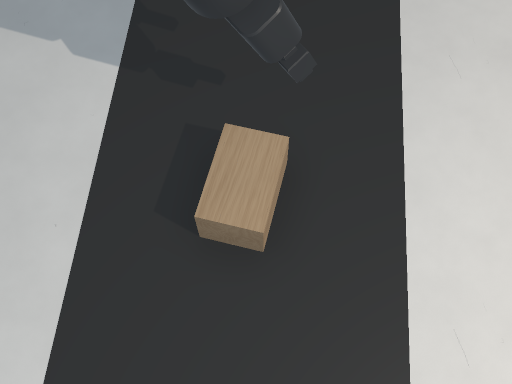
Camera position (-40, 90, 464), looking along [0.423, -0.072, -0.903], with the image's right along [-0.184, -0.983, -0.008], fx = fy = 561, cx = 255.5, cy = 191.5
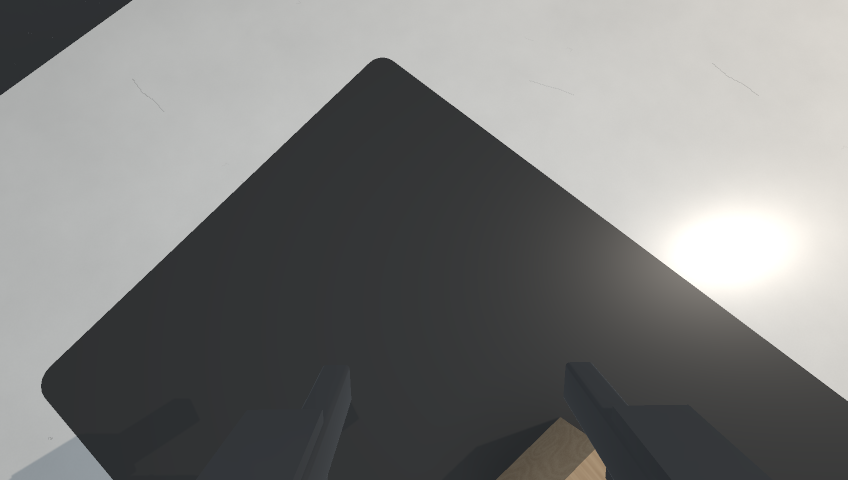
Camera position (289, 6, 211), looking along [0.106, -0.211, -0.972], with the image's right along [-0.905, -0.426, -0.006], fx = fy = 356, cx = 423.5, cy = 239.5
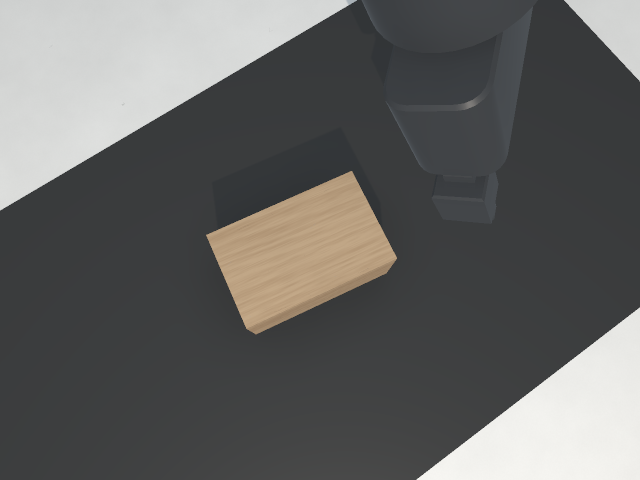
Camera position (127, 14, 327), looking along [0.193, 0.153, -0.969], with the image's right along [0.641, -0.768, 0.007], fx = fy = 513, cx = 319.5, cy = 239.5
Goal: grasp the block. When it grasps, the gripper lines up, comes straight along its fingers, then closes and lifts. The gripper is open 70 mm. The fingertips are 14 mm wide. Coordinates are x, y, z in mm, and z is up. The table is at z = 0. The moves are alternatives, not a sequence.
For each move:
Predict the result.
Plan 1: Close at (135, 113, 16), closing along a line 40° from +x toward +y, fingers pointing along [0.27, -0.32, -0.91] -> The fingers miss it, and close on air.
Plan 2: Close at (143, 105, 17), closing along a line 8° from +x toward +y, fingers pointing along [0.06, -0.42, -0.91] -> It slips out as the fingers close.
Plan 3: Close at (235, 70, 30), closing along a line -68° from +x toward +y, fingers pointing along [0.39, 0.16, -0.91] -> It slips out of the fingers as they lift.
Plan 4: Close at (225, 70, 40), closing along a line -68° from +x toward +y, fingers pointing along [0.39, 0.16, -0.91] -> It slips out as the fingers close.
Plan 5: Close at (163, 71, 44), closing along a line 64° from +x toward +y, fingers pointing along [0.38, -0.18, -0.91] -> It's held firmly, and lifts cleanly.
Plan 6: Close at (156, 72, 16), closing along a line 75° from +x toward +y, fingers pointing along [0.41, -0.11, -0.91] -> It's held firmly, and lifts cleanly.
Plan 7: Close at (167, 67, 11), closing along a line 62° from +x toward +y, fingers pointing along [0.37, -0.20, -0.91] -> It's held firmly, and lifts cleanly.
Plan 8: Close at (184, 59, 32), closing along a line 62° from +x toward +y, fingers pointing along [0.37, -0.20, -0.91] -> It's held firmly, and lifts cleanly.
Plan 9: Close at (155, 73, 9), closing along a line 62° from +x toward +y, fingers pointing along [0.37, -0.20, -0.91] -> It's held firmly, and lifts cleanly.
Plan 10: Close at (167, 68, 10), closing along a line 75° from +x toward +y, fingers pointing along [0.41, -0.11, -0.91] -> It's held firmly, and lifts cleanly.
